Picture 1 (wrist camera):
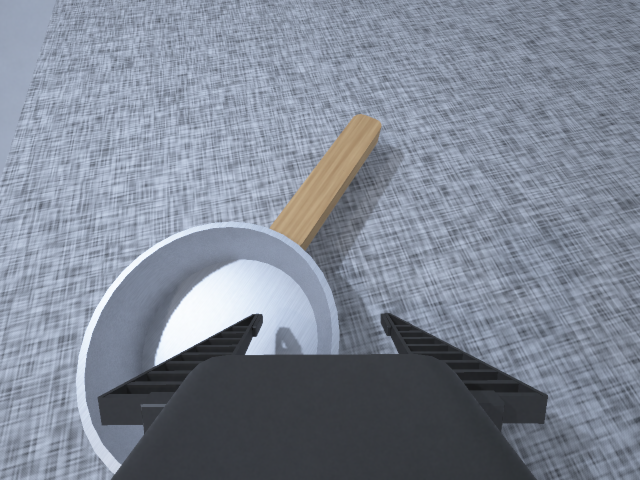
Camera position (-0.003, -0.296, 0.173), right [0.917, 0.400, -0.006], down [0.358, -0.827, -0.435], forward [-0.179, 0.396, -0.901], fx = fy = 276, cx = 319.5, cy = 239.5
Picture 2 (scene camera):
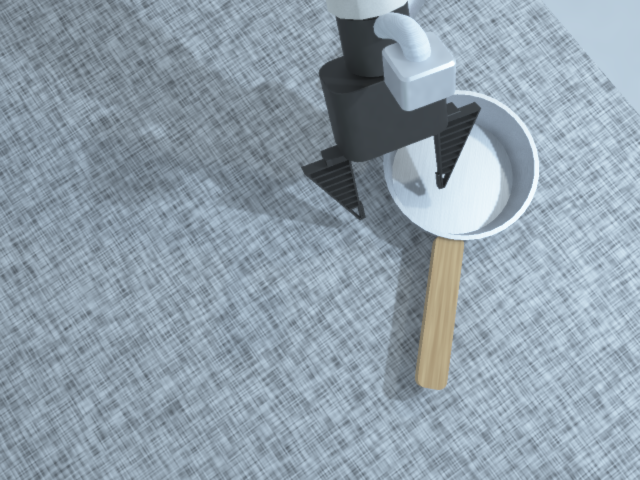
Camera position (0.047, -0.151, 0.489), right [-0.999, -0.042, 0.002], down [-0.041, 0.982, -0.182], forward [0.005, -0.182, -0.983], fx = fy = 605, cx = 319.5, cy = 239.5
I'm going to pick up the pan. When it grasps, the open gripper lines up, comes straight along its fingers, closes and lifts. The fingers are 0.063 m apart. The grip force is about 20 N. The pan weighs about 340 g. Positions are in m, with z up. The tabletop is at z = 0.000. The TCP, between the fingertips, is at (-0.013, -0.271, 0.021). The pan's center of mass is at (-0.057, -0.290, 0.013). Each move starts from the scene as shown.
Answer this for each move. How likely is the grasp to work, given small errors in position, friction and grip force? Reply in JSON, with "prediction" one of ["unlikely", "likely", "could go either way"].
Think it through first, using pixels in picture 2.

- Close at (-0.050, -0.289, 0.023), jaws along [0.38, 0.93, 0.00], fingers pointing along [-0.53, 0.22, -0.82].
Open fingertips: (433, 217) and (462, 147)
Their height above the table: 0.023 m
Way in: a finger hits the pan at (416, 217).
Answer: {"prediction": "unlikely"}

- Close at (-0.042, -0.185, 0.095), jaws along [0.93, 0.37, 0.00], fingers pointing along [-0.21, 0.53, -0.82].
Open fingertips: (413, 320) and (503, 288)
Their height above the table: 0.095 m
Way in: clear.
Between the pads: nothing. They close 0.076 m short of it.
Answer: {"prediction": "unlikely"}
